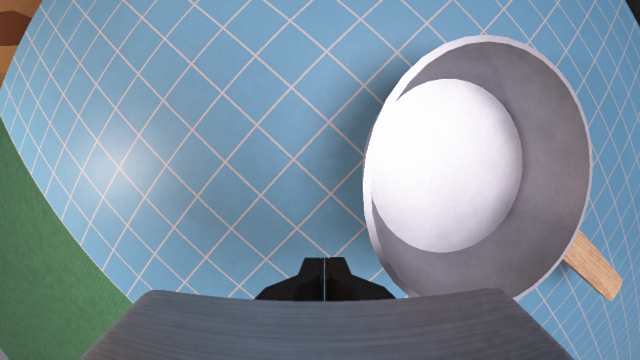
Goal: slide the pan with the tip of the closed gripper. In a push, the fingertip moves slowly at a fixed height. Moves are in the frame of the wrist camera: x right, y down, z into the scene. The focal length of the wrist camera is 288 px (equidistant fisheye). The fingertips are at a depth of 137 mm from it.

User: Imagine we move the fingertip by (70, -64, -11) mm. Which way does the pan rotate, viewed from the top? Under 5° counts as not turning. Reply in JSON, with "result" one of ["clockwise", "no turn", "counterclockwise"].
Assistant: {"result": "clockwise"}

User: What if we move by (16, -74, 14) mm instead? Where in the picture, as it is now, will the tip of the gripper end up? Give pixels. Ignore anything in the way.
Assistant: (355, 126)

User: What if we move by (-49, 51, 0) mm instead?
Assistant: (236, 352)

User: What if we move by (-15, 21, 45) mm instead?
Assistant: (300, 281)

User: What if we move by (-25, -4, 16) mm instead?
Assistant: (278, 256)
